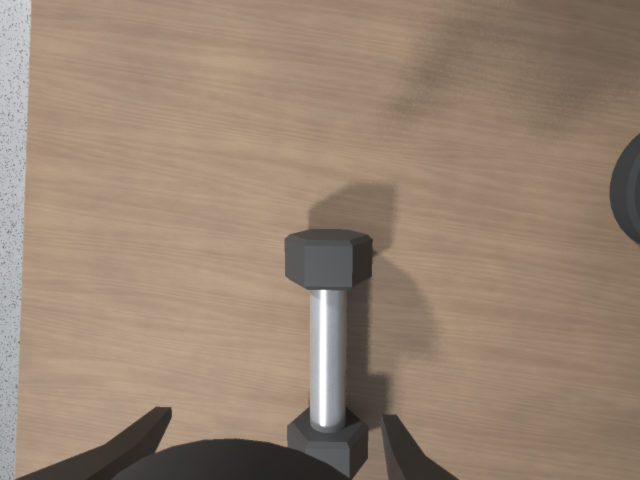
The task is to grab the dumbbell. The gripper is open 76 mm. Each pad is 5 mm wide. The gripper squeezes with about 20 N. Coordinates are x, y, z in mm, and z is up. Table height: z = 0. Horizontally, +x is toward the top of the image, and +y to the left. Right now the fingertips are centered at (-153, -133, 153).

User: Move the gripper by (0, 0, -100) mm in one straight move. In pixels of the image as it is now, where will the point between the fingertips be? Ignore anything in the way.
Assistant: (296, 318)

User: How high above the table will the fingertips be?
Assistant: 53 mm

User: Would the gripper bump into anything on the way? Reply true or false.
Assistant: false

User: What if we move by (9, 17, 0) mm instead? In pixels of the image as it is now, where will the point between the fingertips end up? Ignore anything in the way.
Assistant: (227, 392)

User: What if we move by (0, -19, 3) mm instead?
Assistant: (328, 420)
